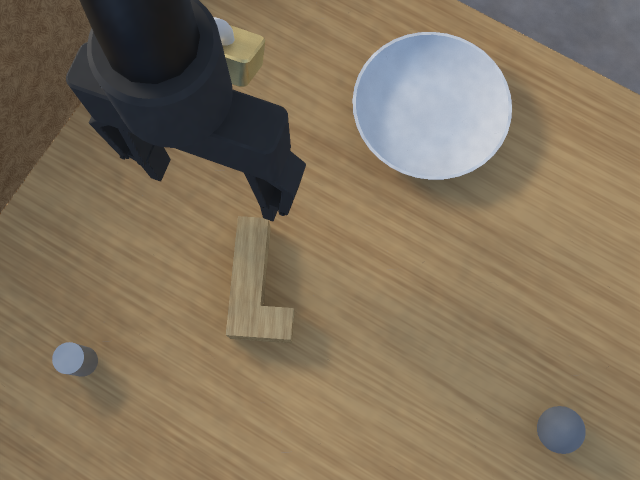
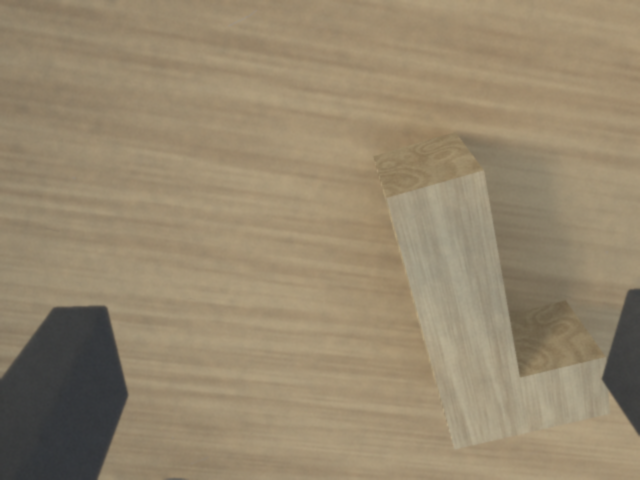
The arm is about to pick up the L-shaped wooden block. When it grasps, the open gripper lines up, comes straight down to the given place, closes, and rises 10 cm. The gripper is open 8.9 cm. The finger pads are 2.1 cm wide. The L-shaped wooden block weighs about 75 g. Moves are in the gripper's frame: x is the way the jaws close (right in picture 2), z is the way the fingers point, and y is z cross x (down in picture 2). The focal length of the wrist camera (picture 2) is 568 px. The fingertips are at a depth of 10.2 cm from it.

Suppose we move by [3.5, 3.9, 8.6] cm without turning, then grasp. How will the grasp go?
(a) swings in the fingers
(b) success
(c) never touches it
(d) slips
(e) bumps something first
b

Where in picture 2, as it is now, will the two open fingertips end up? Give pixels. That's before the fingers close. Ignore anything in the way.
[310, 272] and [566, 264]

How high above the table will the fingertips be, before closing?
1.2 cm

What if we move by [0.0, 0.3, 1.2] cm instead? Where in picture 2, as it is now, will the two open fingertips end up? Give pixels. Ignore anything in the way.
[137, 325] and [582, 310]

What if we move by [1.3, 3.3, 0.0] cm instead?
[210, 474] and [637, 458]

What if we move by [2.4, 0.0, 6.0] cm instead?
[270, 205] and [596, 196]
